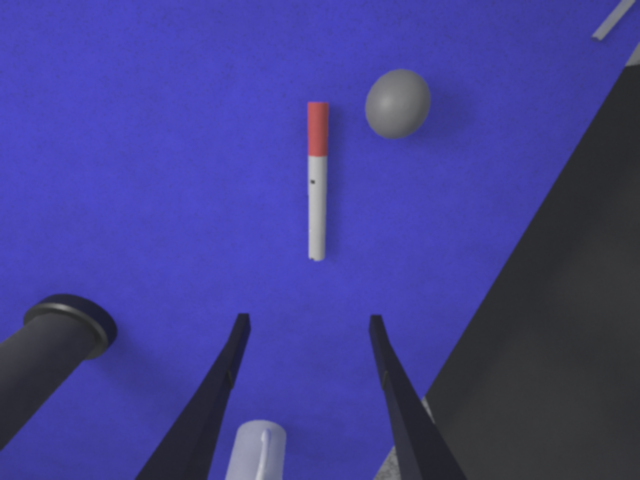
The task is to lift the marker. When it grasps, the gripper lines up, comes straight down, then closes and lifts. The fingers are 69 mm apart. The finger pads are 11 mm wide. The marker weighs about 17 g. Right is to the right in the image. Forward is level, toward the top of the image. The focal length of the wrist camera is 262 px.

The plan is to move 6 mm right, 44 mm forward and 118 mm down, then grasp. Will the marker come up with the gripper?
Yes.

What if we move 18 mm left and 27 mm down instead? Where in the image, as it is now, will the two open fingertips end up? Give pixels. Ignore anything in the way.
[233, 292] and [336, 293]

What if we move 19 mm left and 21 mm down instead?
[228, 297] and [334, 299]

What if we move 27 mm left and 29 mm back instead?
[212, 356] and [322, 357]

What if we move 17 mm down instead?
[256, 301] and [364, 303]

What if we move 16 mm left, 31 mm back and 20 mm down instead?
[239, 335] and [338, 336]

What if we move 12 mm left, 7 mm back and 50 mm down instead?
[251, 281] and [341, 282]

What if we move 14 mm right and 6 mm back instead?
[275, 329] and [391, 330]

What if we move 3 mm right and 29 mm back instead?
[260, 356] and [369, 357]
